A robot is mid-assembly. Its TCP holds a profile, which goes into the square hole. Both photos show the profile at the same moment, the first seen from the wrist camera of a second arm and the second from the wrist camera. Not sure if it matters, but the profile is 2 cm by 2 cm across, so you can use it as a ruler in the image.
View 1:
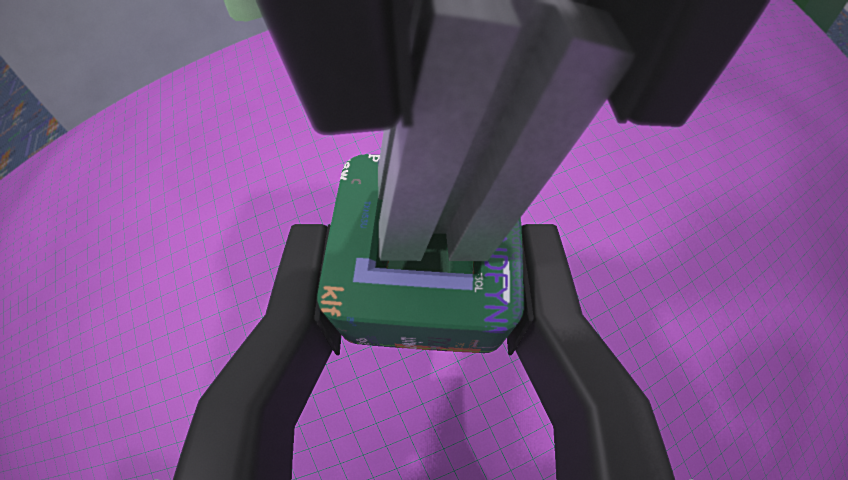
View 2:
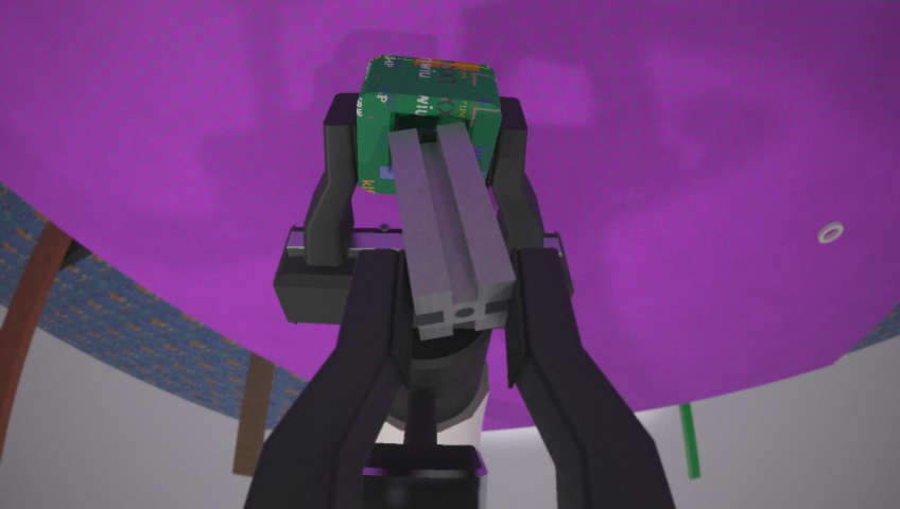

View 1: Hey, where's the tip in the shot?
[430, 212]
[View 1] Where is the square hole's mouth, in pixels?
[431, 221]
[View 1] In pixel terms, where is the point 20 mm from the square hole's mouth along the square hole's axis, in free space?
[432, 159]
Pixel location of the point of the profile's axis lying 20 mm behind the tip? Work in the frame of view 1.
[456, 147]
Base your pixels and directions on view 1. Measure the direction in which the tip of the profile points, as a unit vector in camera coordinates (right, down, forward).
[-0.18, 0.44, 0.88]
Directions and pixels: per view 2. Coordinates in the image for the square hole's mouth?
[429, 147]
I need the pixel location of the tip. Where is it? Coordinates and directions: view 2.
[428, 155]
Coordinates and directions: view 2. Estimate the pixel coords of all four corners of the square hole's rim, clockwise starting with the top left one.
[394, 115], [470, 122], [460, 176], [391, 170]
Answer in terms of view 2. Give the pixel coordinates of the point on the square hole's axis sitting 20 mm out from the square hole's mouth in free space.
[426, 199]
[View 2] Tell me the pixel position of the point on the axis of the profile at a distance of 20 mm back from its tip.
[440, 208]
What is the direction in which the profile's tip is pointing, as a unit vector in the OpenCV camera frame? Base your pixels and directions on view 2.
[-0.18, -0.80, 0.57]
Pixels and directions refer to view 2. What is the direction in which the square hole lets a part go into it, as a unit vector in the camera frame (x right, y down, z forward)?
[0.00, -0.81, 0.59]
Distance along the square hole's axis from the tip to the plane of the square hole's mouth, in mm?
3 mm
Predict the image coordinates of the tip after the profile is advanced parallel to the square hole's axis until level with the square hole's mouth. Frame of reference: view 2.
[428, 147]
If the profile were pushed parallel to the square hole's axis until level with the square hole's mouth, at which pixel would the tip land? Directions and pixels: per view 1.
[430, 221]
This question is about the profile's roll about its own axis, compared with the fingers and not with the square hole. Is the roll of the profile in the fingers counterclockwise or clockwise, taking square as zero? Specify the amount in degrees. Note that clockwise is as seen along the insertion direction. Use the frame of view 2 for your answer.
0°
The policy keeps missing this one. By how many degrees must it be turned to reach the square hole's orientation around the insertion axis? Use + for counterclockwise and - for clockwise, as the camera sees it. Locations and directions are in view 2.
-8°
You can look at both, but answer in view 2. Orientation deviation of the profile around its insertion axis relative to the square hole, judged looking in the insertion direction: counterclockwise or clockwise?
counterclockwise
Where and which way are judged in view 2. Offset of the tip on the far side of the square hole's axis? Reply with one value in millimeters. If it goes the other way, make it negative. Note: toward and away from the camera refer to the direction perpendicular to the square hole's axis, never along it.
0
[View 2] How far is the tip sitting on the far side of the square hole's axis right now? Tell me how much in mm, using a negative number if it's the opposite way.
0
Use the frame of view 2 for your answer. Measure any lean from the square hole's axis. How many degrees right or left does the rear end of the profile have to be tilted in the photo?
11° left.
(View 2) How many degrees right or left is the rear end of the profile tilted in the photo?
11° right.
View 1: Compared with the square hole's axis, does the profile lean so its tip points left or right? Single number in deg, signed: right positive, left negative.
-11
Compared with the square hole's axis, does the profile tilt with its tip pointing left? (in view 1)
yes
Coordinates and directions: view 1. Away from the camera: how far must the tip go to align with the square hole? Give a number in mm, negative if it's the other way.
0
